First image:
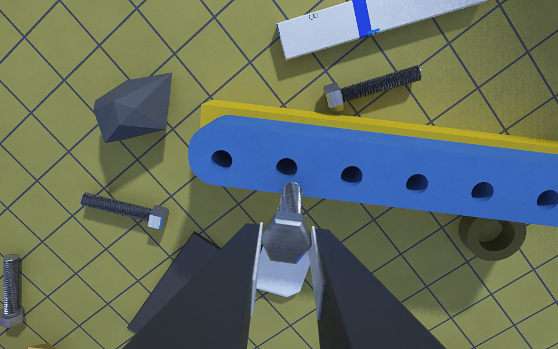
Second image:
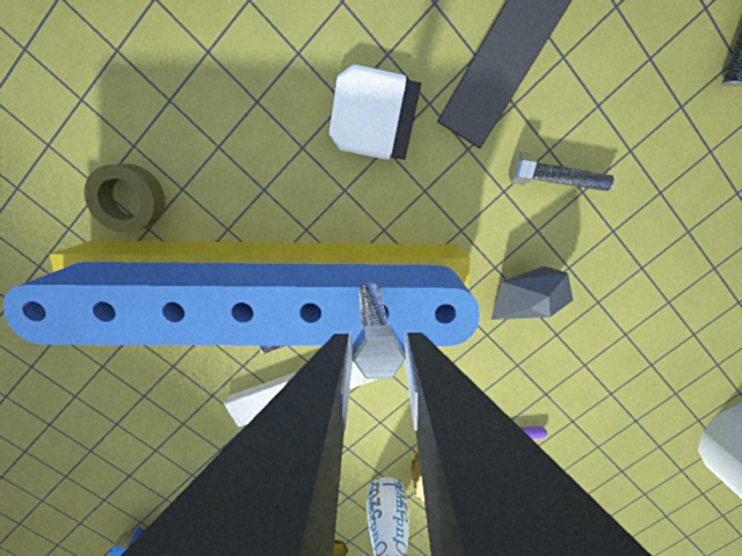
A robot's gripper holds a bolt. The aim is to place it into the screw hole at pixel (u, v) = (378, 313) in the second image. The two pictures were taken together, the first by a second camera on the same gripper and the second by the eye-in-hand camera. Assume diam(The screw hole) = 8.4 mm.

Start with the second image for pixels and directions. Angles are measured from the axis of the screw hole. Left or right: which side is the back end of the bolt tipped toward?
Right
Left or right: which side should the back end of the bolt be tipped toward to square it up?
Left
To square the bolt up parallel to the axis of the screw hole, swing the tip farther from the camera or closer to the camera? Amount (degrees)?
1 degree farther
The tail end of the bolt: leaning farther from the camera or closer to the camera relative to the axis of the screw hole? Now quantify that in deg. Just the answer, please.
1 degree farther
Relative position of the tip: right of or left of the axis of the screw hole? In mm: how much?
2.7 mm left
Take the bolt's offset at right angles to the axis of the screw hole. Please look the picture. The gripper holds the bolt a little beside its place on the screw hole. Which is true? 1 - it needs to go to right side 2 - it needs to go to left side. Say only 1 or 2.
1
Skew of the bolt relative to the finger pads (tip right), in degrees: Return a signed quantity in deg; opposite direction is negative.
-4
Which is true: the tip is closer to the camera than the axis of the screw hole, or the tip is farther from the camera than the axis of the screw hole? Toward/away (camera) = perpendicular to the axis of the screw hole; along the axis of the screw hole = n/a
closer
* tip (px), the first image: [292, 191]
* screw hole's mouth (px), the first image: [286, 168]
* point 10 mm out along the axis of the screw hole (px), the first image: [286, 175]
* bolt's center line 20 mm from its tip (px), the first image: [290, 208]
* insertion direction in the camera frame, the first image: [0.04, -0.28, 0.96]
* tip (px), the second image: [369, 291]
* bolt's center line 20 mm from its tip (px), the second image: [372, 314]
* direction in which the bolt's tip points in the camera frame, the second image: [-0.06, -0.34, 0.94]
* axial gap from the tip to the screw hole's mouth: 0.3 mm
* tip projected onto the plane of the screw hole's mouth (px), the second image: [369, 291]
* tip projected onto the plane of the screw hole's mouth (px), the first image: [292, 191]
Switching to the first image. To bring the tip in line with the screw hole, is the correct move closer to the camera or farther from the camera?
closer
